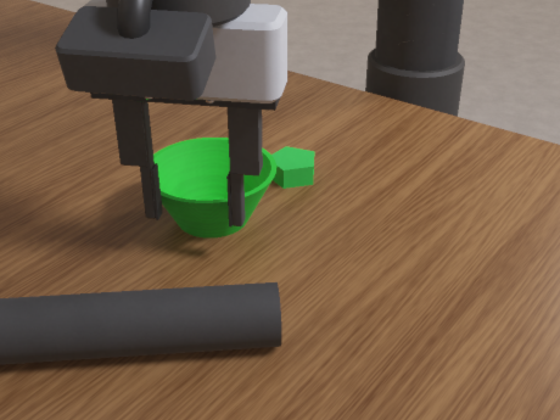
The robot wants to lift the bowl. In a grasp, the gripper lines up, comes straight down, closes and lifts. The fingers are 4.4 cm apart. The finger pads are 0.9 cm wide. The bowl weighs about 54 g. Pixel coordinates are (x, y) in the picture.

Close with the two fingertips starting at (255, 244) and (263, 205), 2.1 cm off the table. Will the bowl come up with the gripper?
No.
